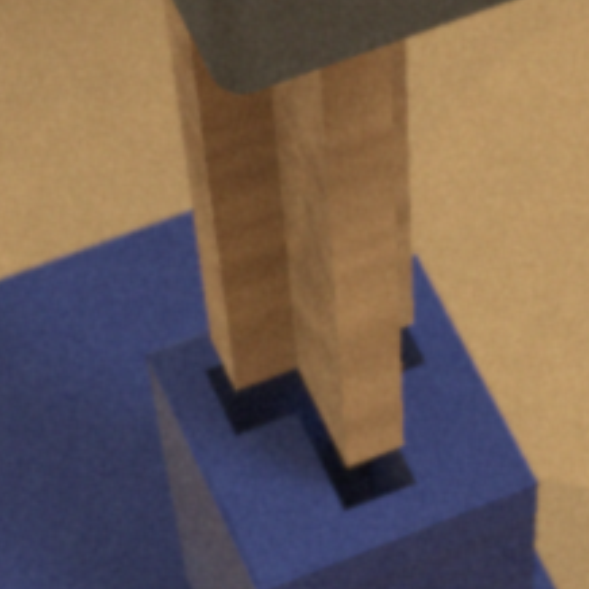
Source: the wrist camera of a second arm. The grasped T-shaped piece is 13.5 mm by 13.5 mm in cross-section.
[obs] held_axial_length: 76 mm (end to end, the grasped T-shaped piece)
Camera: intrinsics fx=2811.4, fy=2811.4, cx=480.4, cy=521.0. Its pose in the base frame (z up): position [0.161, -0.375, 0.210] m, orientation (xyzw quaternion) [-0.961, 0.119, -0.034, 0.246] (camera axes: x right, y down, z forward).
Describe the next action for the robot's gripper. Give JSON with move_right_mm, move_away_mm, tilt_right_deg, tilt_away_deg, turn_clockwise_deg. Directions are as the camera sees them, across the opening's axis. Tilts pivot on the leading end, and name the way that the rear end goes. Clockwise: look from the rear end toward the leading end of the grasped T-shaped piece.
{"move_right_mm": 0.0, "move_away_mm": 0.0, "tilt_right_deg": 0, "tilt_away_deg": 0, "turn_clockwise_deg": 0}
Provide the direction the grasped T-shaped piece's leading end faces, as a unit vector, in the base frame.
[0.00, 0.00, -1.00]
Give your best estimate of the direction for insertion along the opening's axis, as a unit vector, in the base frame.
[0.00, 0.00, -1.00]
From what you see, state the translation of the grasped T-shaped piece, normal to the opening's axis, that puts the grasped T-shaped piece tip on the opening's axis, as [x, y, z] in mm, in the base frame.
[0.0, 0.0, 0.0]
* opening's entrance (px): (339, 414)
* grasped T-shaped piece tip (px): (337, 379)
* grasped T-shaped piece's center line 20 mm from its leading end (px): (325, 215)
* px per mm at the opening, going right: 14.0
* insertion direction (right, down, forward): [-0.01, 0.48, 0.88]
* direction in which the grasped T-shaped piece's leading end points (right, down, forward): [-0.01, 0.48, 0.88]
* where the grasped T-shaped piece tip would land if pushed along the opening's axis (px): (339, 414)
